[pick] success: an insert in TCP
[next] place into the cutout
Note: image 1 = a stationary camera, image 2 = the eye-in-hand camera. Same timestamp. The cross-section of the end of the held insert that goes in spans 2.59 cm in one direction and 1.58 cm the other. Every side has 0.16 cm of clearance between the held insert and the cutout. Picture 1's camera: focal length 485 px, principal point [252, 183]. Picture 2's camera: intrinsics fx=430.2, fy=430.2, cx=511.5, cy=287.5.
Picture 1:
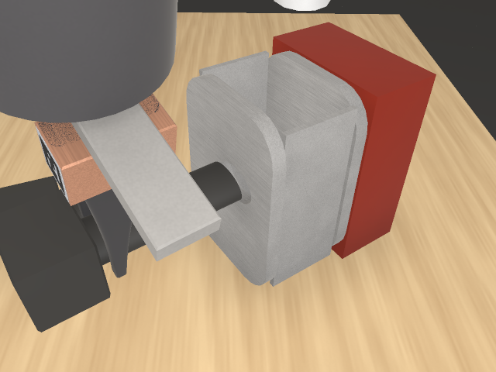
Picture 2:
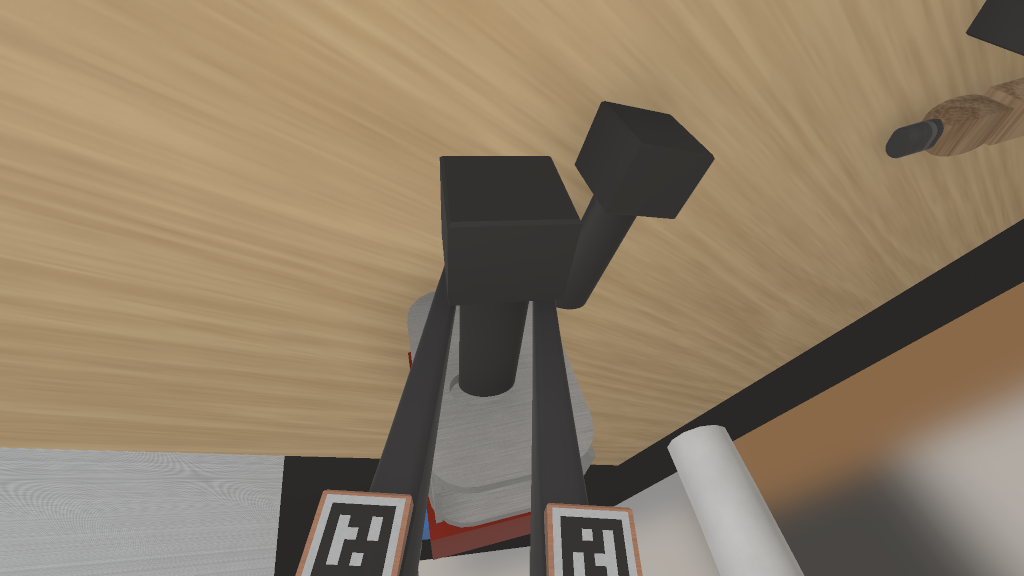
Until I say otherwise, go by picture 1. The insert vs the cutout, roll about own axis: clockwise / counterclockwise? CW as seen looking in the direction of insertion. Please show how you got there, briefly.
Across its tip, its midline runs from [213, 165] to [241, 196]
Matched to the cutout, that would run from [213, 167] to [241, 194]
So it's rolled about 5° clockwise
Final answer: clockwise
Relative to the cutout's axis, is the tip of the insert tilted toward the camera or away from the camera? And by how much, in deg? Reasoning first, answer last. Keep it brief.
Tip at [227, 180]
50 mm back along its center line: [133, 222]
If it were straight, that would be at [132, 219]
The difference has a component of 0.7 px away from the camera
At about 0.51 px/mm, that's 0.7 / 0.51 = 1.4 mm
Its rear end leans asin(1.4 / 50) = 2° that way, so its tip points toward the camera
Final answer: toward, 2°
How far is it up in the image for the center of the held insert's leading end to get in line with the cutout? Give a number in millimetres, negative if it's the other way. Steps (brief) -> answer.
Tip at [227, 180], cutout at [234, 182]
Gap along the axis ≈ 2.5 mm
Pushed straight in, it lands at [231, 178]
Its miss has a component of 4.2 px up in the image
Scale that way ≈ 2.03 px/mm
Offset = 4.2 / 2.03 = 2.1 mm
Final answer: -2.1
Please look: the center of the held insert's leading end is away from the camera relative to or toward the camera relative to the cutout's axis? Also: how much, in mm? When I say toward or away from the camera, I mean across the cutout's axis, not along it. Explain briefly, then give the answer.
Picture 1: tip at [227, 180], cutout at [234, 182]
Picture 2: tip at [487, 381], cutout at [481, 384]
Let g be the gap along the axis, d the offset away from picture 1's camera, and s the offset downward in picture 1
s ≈ -2.1 mm
In picture 1 it looks 2.9 mm out along the axis: 0.9 g + 0.43 d = 2.9
In picture 2 it looks 1.6 mm out along the axis: 0.51 g + 0.76 d + 0.41 s = 1.6
Solving: g = 2.5 mm, d = 1.6 mm
Final answer: away, 1.6 mm
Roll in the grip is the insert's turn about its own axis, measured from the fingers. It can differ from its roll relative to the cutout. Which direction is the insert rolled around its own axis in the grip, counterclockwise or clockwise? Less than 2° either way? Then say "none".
counterclockwise
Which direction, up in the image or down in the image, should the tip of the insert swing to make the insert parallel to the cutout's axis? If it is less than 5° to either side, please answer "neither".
neither
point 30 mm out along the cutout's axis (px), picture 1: [180, 204]
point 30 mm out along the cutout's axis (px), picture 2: [484, 346]
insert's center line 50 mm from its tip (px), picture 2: [494, 307]
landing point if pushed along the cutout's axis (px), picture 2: [486, 384]
